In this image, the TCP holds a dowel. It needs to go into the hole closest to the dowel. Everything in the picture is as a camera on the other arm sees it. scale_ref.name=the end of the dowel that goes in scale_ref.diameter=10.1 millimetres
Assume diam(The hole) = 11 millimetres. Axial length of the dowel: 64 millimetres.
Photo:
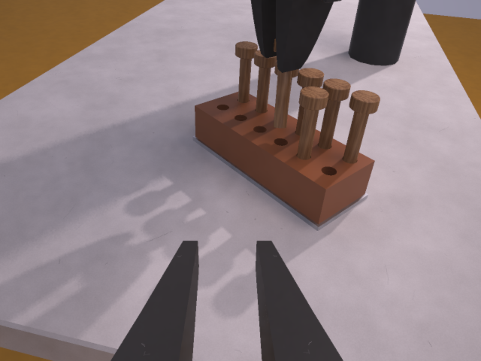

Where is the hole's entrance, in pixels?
(280, 141)
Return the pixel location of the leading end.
(279, 126)
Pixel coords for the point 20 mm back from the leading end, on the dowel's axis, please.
(282, 100)
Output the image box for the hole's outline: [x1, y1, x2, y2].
[273, 138, 287, 145]
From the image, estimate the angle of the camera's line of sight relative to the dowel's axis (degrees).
79.5
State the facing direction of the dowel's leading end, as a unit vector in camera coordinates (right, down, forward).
[-0.06, 0.95, 0.32]
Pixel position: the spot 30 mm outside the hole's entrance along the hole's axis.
(285, 107)
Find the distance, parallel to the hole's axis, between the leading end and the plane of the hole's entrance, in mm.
11.5 mm
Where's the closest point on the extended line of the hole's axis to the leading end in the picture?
(282, 129)
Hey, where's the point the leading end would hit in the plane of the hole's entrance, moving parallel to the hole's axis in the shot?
(278, 139)
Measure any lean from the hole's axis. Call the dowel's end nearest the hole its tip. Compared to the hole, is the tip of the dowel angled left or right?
Right.
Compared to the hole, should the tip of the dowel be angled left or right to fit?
Left.
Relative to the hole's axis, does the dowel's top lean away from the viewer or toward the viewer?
away
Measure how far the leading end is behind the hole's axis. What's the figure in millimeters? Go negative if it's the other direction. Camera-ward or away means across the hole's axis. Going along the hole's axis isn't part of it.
3.0
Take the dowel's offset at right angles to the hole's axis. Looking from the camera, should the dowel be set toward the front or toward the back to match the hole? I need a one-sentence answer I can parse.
It should be set toward the front.
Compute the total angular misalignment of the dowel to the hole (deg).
18.6
